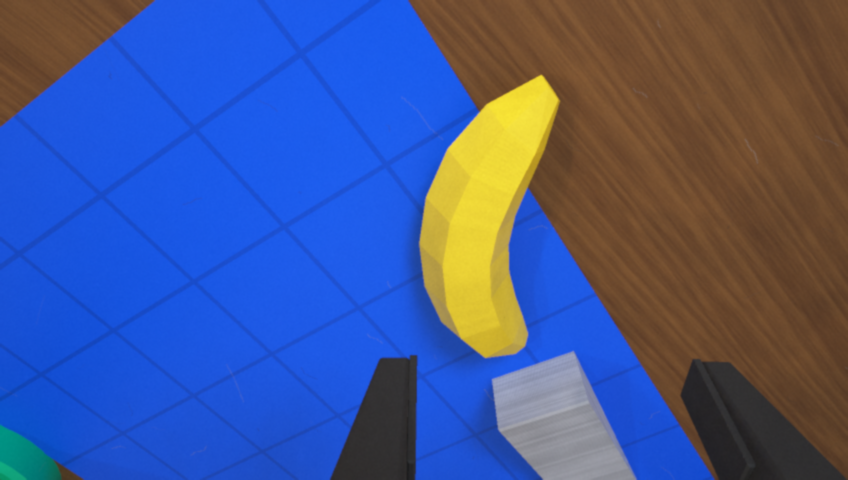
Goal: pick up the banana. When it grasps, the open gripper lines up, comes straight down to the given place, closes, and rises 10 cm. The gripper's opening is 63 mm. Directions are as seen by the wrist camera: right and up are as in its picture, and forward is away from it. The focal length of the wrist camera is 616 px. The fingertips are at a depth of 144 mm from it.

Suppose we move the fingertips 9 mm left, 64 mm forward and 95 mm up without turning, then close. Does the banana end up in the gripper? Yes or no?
No

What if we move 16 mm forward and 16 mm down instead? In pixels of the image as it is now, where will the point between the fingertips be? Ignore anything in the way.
(539, 421)

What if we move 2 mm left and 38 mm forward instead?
(516, 346)
